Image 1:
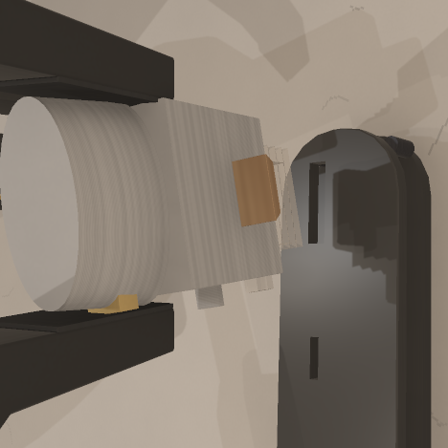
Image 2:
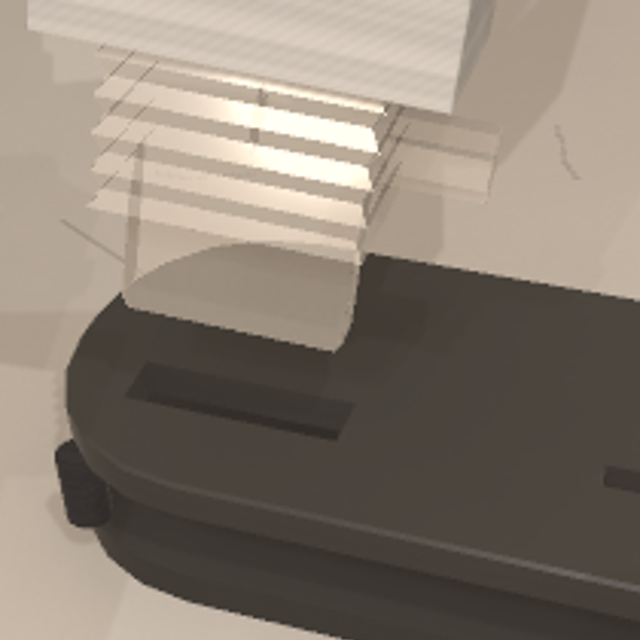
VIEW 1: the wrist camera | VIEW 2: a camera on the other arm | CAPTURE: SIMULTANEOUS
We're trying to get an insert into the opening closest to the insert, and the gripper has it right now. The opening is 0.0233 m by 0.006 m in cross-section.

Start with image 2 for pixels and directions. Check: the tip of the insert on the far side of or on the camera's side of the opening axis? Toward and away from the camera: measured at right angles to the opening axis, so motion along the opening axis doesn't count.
Camera's side

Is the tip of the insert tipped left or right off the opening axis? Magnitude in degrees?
Left, 11°

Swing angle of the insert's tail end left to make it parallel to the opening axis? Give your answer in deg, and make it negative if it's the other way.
11

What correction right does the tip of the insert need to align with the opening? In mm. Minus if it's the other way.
-1

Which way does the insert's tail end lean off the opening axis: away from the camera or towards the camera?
Away

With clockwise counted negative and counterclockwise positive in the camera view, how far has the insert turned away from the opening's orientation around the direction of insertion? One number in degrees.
+8°

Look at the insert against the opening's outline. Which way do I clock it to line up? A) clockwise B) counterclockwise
A

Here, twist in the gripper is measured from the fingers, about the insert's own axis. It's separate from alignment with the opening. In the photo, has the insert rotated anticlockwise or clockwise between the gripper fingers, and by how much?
It has rotated 10° anticlockwise between the fingers.

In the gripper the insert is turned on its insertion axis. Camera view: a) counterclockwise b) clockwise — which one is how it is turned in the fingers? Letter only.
a

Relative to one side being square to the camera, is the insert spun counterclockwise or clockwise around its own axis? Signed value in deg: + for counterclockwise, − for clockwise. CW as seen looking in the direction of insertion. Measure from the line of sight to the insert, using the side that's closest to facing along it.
-12
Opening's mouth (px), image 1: x=316, y=202
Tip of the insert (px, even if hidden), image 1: x=285, y=203
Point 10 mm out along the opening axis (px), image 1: x=292, y=199
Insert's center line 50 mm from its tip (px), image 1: x=166, y=203
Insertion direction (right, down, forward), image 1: [0.58, 0.08, 0.81]
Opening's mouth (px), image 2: x=238, y=400
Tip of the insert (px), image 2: x=235, y=320
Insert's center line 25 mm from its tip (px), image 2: x=265, y=57
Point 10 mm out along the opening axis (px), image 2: x=230, y=320
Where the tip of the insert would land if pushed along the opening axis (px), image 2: x=244, y=410
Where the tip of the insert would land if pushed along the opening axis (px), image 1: x=313, y=207

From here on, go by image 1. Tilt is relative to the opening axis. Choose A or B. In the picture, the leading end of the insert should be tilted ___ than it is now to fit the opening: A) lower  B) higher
A

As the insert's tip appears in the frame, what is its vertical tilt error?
Tip tilted up
